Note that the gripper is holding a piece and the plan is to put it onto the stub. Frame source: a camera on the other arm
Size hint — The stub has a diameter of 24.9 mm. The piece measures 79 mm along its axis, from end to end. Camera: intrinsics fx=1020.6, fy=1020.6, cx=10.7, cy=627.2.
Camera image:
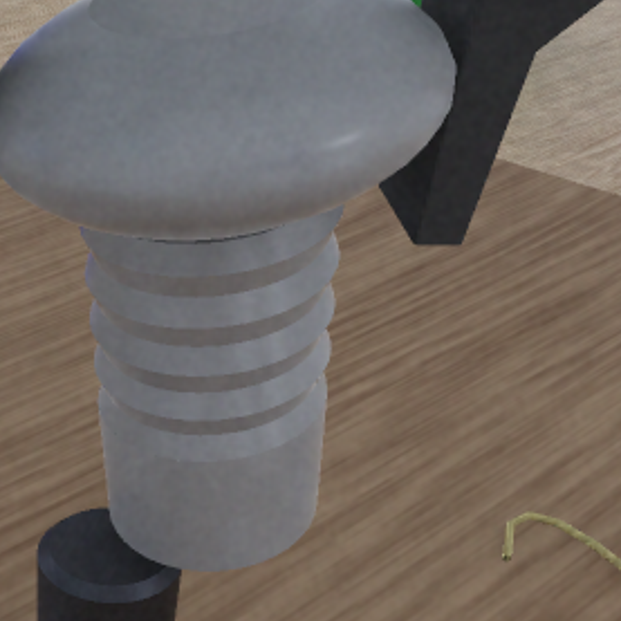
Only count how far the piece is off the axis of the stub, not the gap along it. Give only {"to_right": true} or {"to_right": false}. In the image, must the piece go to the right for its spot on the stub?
{"to_right": false}
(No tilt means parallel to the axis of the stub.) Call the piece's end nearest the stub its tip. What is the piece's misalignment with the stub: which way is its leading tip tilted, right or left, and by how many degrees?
Right, 7 degrees
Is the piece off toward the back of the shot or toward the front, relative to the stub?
Toward the back
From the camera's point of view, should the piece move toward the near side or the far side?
Toward the near side.
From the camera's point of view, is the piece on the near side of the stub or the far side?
The far side.
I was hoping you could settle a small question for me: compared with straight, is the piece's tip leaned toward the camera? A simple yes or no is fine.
No
